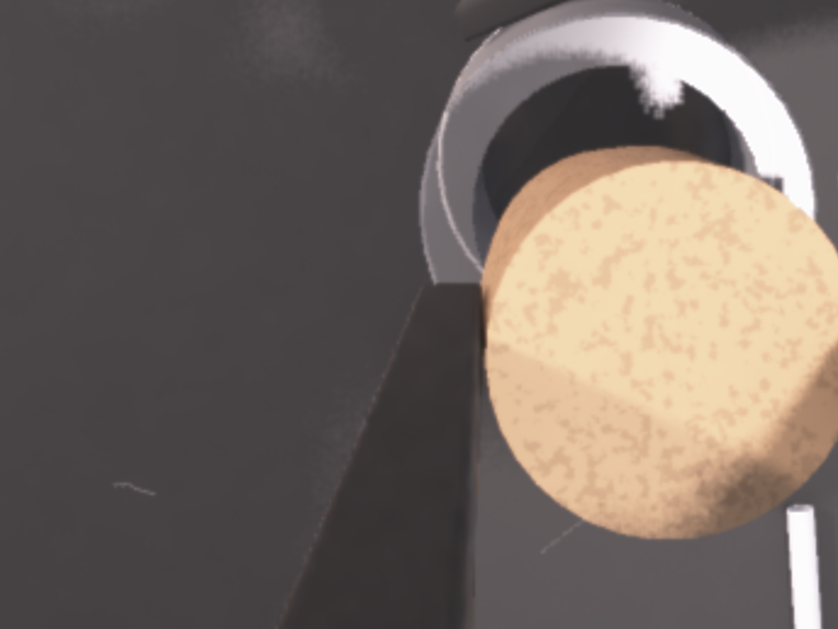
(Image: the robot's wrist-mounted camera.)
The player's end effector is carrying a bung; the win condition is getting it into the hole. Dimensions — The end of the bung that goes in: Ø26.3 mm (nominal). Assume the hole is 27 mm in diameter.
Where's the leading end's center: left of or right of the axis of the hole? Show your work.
Leading end at (610, 271), hole at (618, 211)
Gap along the axis ≈ 7.8 mm
Pushed straight in, it lands at (607, 255)
Its miss has a component of 10.7 px left
Scale that way ≈ 10.81 px/mm
Offset = 10.7 / 10.81 = 1.0 mm
So: Left

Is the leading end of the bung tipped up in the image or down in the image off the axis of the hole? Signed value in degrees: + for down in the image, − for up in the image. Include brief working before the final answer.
Leading end at (610, 271)
30 mm back along its center line: (668, 342)
If it were straight, that would be at (624, 348)
The difference has a component of 5.6 px up in the image
At about 13.29 px/mm, that's 5.6 / 13.29 = 0.4 mm
Its tail end leans asin(0.4 / 30) = 1° that way, so its leading end points down in the image
So: 1

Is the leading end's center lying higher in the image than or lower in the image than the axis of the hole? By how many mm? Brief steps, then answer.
Leading end at (610, 271), hole at (618, 211)
Gap along the axis ≈ 7.8 mm
Pushed straight in, it lands at (607, 255)
Its miss has a component of 44.5 px down in the image
Scale that way ≈ 10.74 px/mm
Offset = 44.5 / 10.74 = 4.1 mm
So: Lower, 4.1 mm

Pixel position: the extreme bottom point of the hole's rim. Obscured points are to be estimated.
(618, 355)

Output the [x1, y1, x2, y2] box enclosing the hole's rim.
[472, 65, 764, 355]

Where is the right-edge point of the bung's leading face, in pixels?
(731, 269)

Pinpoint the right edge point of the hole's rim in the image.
(764, 211)

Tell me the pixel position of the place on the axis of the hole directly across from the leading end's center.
(621, 225)
